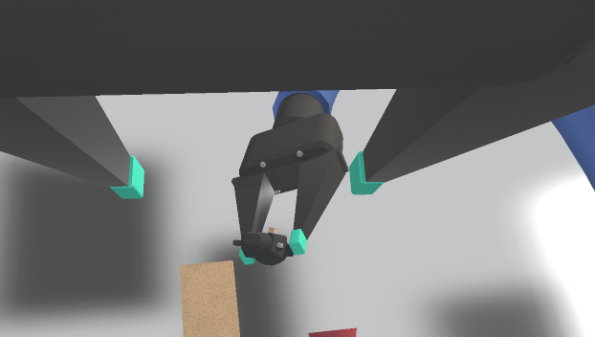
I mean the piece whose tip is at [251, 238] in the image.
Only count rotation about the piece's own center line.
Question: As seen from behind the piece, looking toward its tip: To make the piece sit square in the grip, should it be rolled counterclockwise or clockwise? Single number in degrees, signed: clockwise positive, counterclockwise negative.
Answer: 15

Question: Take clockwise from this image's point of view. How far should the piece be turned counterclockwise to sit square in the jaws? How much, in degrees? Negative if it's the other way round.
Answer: 15

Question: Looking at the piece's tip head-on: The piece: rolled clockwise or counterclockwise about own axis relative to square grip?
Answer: Clockwise
